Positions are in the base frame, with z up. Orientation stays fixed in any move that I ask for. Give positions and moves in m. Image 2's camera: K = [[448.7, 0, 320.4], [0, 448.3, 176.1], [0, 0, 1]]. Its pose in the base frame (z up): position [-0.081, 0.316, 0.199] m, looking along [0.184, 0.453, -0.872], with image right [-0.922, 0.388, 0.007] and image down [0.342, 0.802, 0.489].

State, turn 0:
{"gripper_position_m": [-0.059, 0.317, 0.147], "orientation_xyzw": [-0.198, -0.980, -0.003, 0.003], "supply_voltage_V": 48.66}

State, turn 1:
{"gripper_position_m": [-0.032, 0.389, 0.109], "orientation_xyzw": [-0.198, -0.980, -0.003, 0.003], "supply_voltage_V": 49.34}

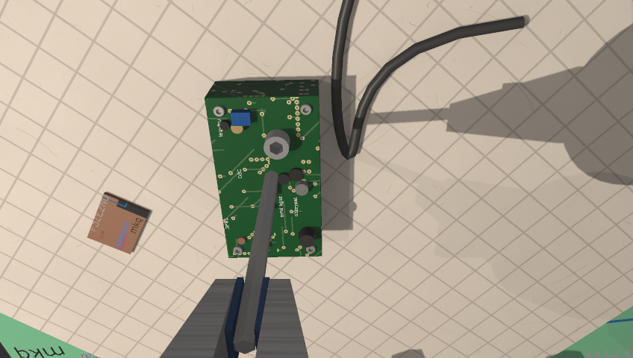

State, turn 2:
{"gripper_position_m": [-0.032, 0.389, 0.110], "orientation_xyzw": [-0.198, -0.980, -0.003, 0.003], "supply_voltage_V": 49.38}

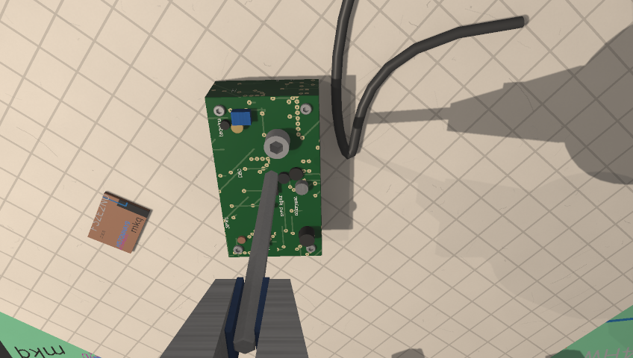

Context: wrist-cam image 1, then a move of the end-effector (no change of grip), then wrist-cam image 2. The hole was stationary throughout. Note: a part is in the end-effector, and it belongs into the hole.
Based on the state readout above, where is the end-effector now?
[-0.032, 0.389, 0.110]
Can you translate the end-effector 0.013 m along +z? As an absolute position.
[-0.032, 0.389, 0.123]
